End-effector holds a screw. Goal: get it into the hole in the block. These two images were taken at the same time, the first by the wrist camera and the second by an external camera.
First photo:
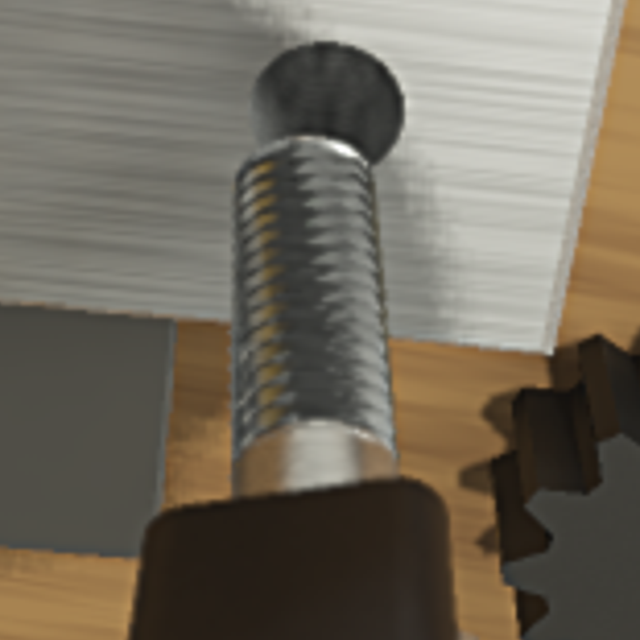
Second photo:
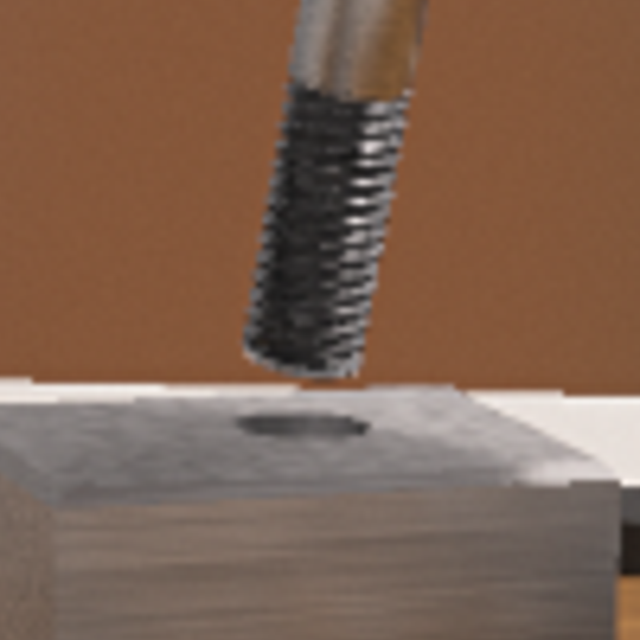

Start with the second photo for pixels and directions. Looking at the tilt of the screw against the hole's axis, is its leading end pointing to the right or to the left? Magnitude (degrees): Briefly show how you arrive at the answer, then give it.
Leading end at (300, 356)
30 mm back along its center line: (352, 68)
If it were straight, that would be at (304, 49)
The difference has a component of 48.3 px to the right
At about 10.72 px/mm, that's 48.3 / 10.72 = 4.5 mm
Its back end leans asin(4.5 / 30) = 9° that way, so its leading end points to the left
Answer: 9 degrees left
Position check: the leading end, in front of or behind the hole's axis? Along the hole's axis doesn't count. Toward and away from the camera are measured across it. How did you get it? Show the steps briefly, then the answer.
The second photo: leading end at (300, 356), hole at (302, 425)
The first photo: leading end at (303, 186), hole at (326, 112)
Let g be the gap along the axis, d the offset away from the second photo's camera, and s the offset to the right in the second photo
s ≈ -0.3 mm
In the second photo it looks 6.7 mm out along the axis: 0.98 g + 0.2 d = 6.7
In the first photo it looks 6.1 mm out along the axis: 0.47 g - 0.79 d + 0.39 s = 6.1
Solving: g = 7.5 mm, d = -3.4 mm
Answer: In front
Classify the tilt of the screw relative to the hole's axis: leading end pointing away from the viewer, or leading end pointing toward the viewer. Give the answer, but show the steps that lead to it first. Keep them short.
If it were straight, the screw would be seen about 79° from end-on
It's seen about 69° from end-on
Its back end leans 79 - 69 = 10° toward the viewer, so its leading end points away from the viewer
Answer: Away
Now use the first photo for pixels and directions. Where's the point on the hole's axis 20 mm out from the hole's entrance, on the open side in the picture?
(324, 237)
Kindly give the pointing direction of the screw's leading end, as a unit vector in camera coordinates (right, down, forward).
[-0.05, -0.66, 0.75]
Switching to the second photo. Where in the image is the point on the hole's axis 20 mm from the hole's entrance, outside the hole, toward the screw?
(305, 224)
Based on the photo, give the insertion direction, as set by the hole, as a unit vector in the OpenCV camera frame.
[-0.07, 0.96, 0.27]
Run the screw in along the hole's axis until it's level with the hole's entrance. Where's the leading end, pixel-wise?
(299, 432)
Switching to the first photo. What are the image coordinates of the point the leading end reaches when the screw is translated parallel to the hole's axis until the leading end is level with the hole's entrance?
(305, 142)
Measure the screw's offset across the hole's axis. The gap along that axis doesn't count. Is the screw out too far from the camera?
Yes
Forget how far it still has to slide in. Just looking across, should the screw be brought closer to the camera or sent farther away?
closer
